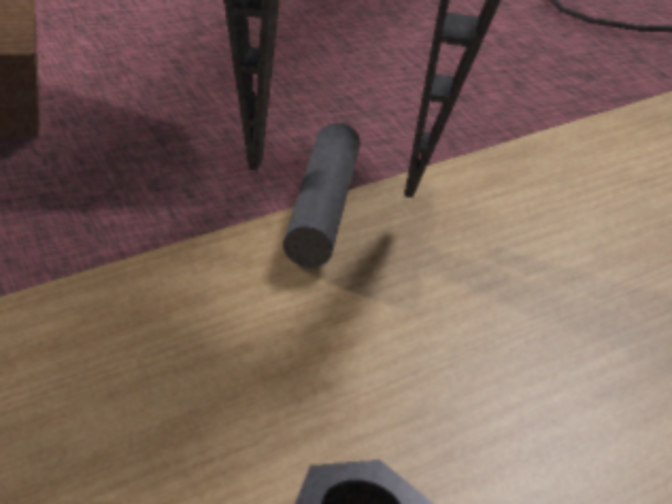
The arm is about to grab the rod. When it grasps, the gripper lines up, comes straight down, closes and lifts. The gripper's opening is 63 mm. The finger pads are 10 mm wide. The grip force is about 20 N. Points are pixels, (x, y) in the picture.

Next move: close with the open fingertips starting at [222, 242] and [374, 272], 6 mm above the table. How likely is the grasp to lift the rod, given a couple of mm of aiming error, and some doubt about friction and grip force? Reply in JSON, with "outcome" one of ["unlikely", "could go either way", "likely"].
{"outcome": "likely"}
